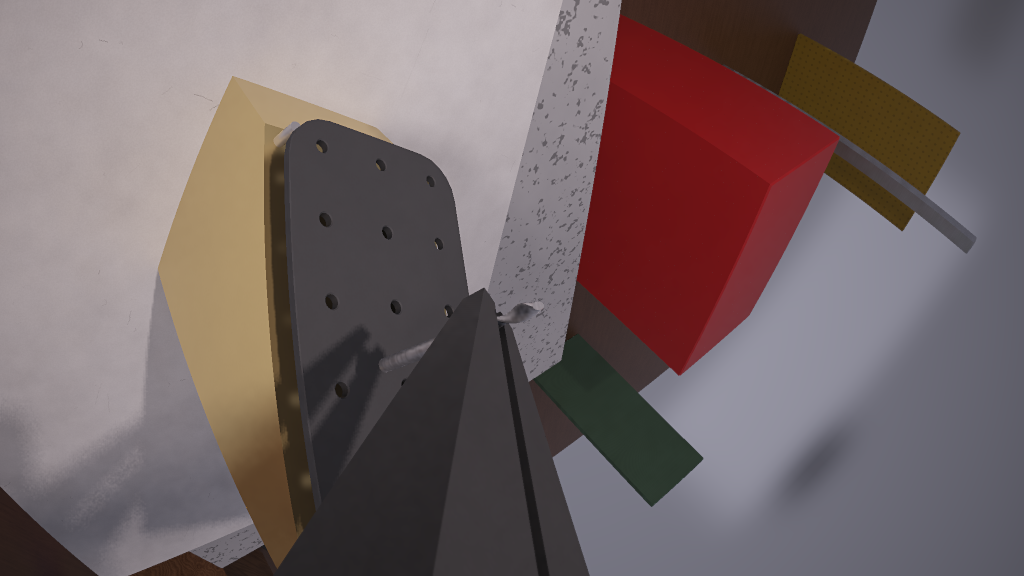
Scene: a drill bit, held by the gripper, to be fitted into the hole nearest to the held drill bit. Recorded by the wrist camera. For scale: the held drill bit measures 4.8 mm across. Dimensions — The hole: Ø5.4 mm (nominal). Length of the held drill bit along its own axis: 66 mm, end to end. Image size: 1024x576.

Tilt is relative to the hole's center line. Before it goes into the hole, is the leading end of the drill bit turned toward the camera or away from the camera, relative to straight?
away
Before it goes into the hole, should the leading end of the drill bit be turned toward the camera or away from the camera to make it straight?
toward
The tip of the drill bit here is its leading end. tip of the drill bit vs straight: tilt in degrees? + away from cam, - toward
+5°
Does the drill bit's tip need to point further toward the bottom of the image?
No
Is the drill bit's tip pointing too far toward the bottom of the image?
Yes
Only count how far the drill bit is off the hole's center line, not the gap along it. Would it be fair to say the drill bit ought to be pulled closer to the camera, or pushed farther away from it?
pulled
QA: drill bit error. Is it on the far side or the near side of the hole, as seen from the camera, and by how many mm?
Far side, 7.7 mm
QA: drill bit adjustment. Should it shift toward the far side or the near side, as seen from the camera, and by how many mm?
Near side, 7.7 mm
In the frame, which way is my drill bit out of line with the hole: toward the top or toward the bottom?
top
